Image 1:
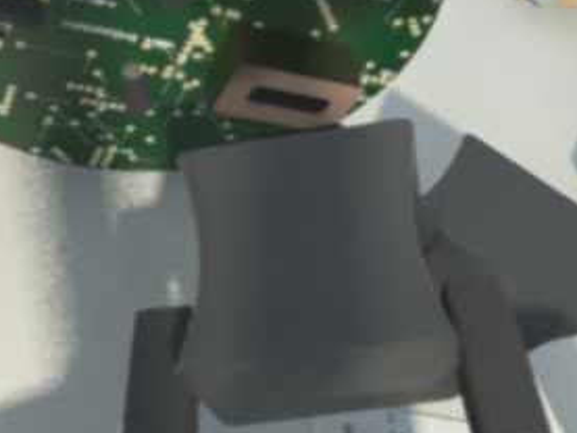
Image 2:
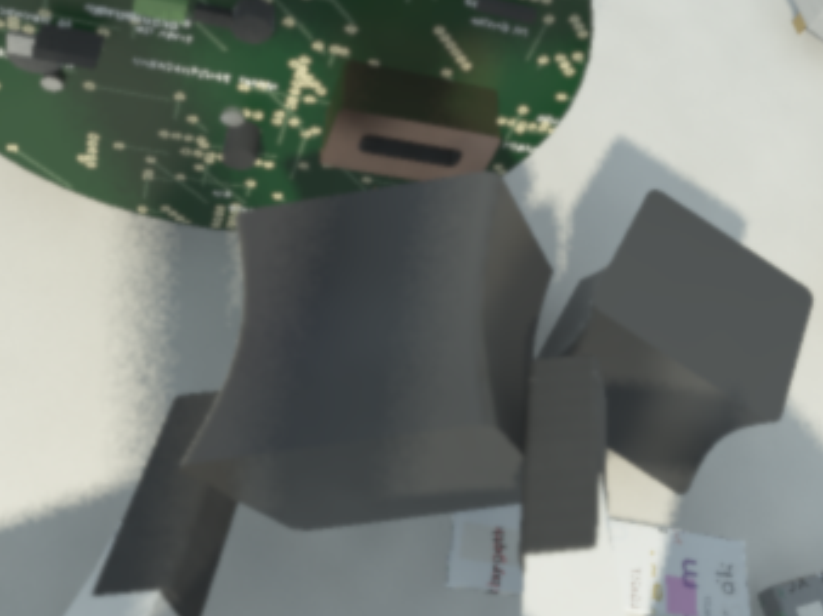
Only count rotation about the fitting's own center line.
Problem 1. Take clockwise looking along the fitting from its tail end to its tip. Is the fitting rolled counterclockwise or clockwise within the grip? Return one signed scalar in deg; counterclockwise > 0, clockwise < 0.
+6.0
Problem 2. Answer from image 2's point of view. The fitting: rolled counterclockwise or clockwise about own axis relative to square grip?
counterclockwise
